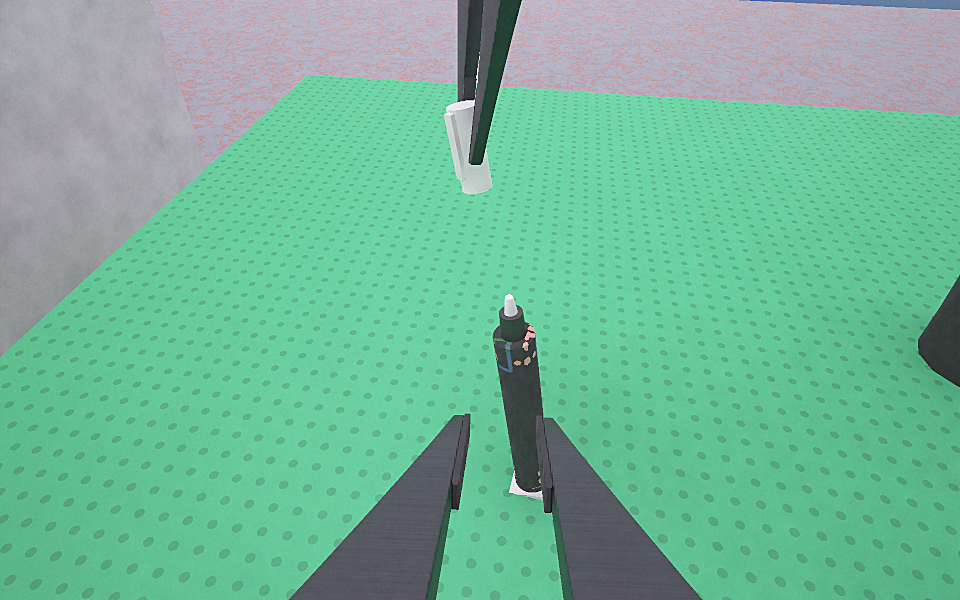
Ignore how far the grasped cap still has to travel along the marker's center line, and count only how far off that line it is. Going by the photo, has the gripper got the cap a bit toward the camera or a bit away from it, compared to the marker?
A bit away from the camera, 77.1 mm.
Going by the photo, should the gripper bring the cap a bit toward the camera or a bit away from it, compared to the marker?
A bit toward the camera, 77.1 mm.
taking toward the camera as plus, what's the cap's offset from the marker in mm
-77.1 mm
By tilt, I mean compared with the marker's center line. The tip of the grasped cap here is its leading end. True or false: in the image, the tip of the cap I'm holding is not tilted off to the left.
True
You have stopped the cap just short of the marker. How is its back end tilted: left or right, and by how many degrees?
Left, 2°
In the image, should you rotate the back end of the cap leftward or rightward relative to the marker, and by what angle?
Rightward, 2°
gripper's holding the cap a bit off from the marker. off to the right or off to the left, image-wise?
to the left
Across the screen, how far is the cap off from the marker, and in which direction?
6.6 mm to the left
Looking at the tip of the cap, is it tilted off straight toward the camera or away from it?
Toward
